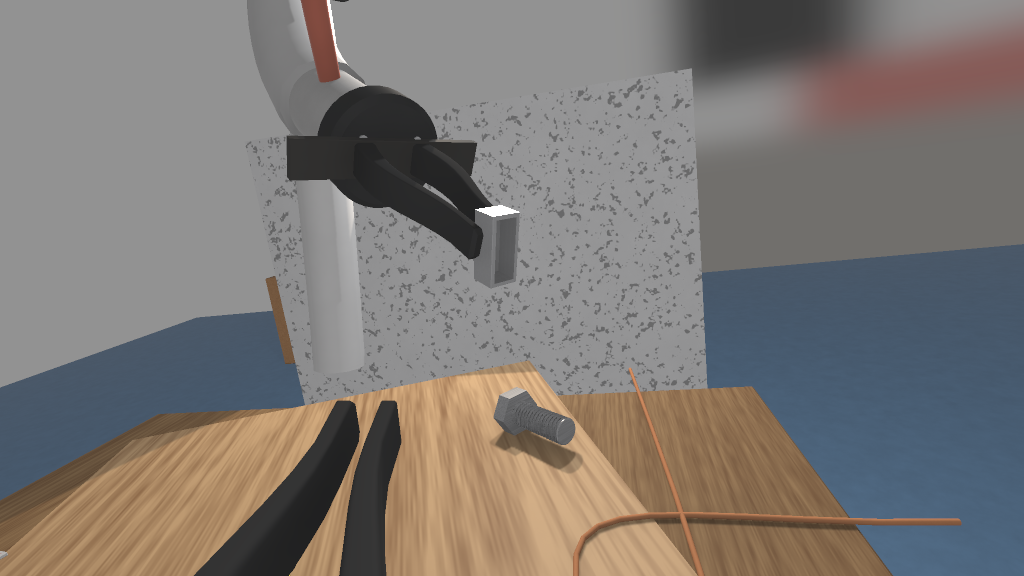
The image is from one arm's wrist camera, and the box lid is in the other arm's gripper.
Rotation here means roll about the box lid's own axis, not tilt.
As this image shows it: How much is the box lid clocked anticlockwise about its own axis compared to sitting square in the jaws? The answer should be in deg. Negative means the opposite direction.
4
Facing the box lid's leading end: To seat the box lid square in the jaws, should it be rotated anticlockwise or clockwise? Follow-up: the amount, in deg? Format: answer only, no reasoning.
Clockwise, 4°
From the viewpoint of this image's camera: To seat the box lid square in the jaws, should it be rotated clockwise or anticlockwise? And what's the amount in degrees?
Clockwise, 4°
